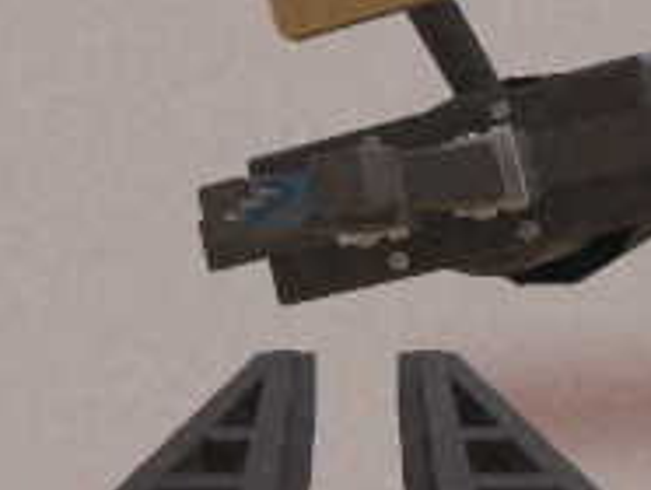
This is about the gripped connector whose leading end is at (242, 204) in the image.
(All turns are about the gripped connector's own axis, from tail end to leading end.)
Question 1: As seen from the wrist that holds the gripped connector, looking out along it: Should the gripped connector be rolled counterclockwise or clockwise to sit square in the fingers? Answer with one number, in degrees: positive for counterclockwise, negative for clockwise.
20
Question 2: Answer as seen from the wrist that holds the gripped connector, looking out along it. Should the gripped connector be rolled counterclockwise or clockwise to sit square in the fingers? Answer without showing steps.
counterclockwise
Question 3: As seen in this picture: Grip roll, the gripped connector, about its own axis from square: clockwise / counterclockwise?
counterclockwise
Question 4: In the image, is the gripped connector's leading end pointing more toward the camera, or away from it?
toward
